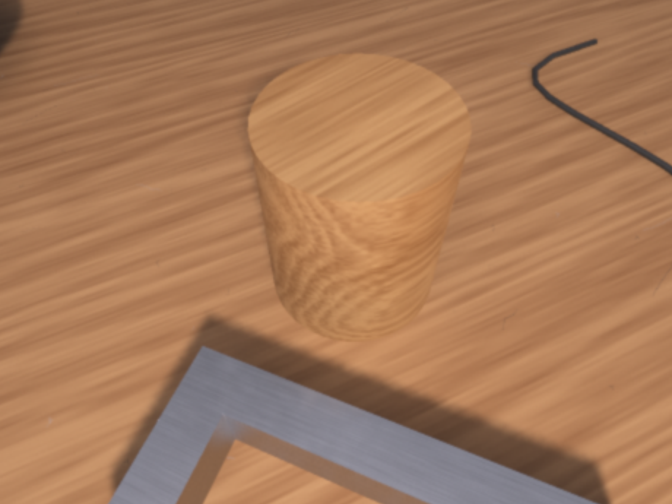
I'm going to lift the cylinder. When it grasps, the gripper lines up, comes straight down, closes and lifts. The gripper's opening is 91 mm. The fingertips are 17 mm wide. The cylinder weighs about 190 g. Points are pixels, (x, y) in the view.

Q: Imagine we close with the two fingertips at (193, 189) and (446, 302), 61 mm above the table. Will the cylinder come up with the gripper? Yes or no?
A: No
